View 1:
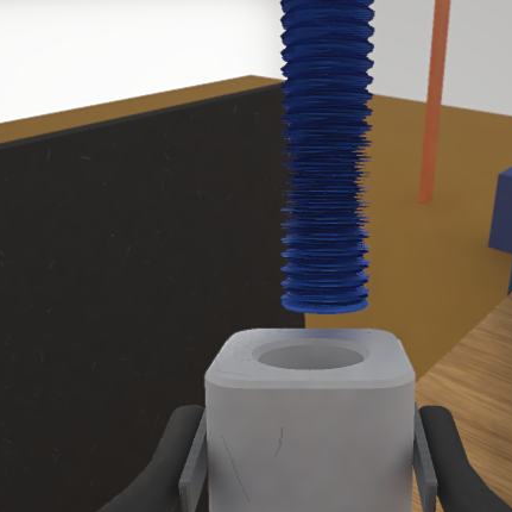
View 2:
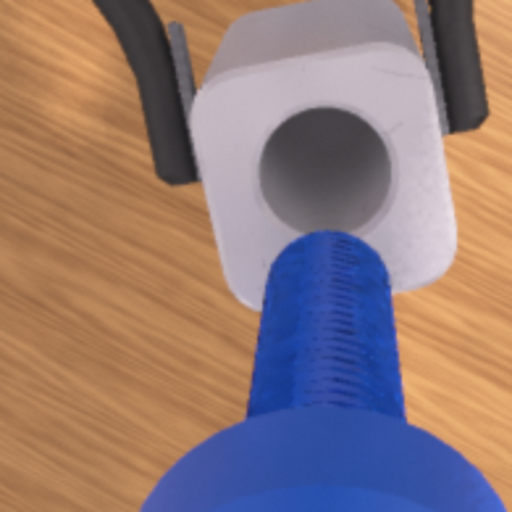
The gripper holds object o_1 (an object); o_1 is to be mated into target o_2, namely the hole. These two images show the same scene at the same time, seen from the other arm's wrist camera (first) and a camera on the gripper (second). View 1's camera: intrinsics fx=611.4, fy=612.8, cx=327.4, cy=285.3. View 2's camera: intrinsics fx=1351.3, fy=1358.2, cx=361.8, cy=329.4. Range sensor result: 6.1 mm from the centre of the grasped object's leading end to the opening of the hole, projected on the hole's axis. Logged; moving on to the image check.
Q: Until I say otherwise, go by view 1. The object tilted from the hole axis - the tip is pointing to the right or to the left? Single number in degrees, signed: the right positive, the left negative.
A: -1
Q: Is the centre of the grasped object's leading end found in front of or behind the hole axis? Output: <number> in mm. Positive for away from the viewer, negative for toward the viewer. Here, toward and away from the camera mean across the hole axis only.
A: +16
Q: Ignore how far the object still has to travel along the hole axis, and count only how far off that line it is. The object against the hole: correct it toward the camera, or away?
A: toward the camera
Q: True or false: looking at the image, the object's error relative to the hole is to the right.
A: True
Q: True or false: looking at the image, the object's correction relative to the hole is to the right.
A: False
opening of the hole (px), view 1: (311, 352)
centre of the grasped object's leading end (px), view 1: (325, 305)
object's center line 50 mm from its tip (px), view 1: (327, 69)
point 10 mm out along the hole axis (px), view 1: (310, 302)
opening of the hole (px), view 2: (325, 175)
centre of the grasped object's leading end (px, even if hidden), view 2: (328, 288)
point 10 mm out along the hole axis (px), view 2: (325, 191)
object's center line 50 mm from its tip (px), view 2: (326, 421)
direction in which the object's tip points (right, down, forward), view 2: [-0.02, -0.35, 0.94]
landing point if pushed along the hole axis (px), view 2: (328, 276)
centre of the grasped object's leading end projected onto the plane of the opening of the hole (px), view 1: (325, 332)
